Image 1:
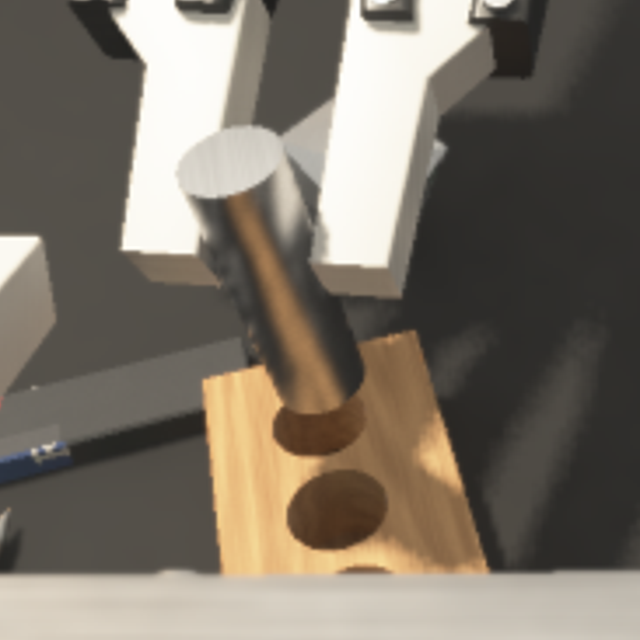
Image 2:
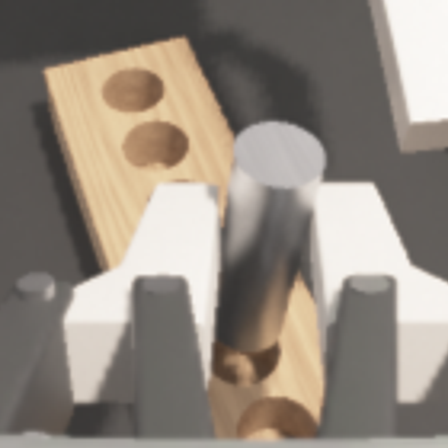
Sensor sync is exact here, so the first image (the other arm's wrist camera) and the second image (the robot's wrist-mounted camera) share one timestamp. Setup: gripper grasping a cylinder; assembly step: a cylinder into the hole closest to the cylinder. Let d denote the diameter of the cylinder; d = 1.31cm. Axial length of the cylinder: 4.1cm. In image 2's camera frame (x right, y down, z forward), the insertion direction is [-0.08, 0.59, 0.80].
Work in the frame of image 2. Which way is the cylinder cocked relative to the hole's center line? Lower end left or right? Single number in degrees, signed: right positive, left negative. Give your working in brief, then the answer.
Lower end at (246, 320)
30 mm back along its center line: (269, 205)
If it were straight, that would be at (254, 216)
The difference has a component of 13.7 px right
At about 6.76 px/mm, that's 13.7 / 6.76 = 2.0 mm
Its top leans asin(2.0 / 30) = 4° that way, so its lower end points left
Final answer: -4

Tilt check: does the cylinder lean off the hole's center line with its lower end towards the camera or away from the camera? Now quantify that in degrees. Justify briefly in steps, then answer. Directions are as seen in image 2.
Lower end at (246, 320)
30 mm back along its center line: (269, 205)
If it were straight, that would be at (254, 216)
The difference has a component of 13.5 px away from the camera
At about 5.37 px/mm, that's 13.5 / 5.37 = 2.5 mm
Its top leans asin(2.5 / 30) = 5° that way, so its lower end points towards the camera
Final answer: 5° towards

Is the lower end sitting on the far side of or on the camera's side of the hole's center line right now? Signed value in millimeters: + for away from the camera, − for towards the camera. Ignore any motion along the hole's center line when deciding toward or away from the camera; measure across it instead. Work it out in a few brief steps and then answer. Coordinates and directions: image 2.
Image 2: lower end at (246, 320), hole at (242, 350)
Image 1: lower end at (320, 377), hole at (337, 508)
Let g be the gap along the axis, d the offset away from image 2's camera, and s the offset to the right in image 2
s ≈ 0.3 mm
In image 2 it looks 5.2 mm out along the axis: 0.48 g + 0.88 d = 5.2
In image 1 it looks 18.5 mm out along the axis: 0.64 g - 0.68 d + 0.36 s = 18.5
Solving: g = 22.2 mm, d = -6.2 mm
Final answer: -6.2

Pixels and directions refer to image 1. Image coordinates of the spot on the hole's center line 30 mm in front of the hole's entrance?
(299, 370)

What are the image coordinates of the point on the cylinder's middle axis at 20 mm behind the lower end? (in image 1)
(279, 281)

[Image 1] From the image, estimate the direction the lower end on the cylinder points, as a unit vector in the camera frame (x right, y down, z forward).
[0.15, 0.69, 0.71]

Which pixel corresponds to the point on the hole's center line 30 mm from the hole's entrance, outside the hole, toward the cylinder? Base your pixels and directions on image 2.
(248, 265)

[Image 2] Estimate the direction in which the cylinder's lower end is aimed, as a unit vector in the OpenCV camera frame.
[-0.15, 0.65, 0.74]

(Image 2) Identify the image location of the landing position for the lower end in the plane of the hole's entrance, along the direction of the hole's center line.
(241, 378)

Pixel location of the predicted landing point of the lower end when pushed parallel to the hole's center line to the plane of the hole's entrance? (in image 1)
(346, 476)
